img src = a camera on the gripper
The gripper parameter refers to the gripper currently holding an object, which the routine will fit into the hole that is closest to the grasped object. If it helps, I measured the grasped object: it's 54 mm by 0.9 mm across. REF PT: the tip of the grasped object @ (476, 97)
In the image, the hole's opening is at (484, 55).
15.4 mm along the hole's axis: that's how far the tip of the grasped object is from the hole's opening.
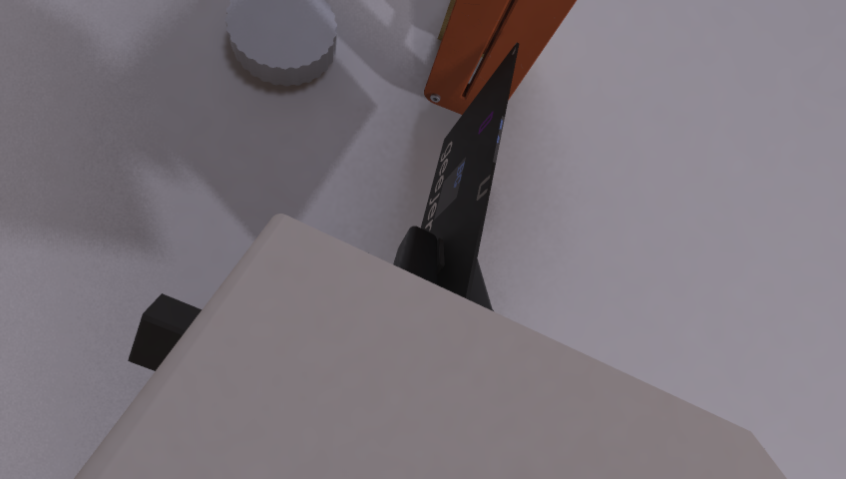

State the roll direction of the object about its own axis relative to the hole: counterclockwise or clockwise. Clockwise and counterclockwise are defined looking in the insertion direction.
Clockwise
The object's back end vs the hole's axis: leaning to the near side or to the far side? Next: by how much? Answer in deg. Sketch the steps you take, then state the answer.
If it were straight, the object would be seen about 54° from end-on
It's seen about 46° from end-on
Its back end leans 54 - 46 = 8° to the near side, so its leading end points to the far side
So: Near side, 8°
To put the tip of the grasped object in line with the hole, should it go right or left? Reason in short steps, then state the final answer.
Leading end at (476, 97), hole at (484, 55)
Gap along the axis ≈ 15.4 mm
Pushed straight in, it lands at (487, 63)
Its miss has a component of 4.9 px right
Scale that way ≈ 2.82 px/mm
Offset = 4.9 / 2.82 = 1.7 mm
So: Left
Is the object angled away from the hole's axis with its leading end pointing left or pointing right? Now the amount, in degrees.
Left, 3°
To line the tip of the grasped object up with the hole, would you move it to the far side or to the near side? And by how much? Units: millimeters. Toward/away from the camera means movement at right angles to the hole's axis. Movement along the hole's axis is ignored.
Near side, 3.4 mm
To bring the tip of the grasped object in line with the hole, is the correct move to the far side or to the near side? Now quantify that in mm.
Near side, 3.4 mm
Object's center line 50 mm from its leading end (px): (447, 221)
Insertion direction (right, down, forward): [0.29, -0.90, 0.31]
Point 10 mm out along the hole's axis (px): (477, 77)
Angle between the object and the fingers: 39°
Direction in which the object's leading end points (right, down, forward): [0.23, -0.87, 0.43]
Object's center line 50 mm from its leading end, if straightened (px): (435, 226)
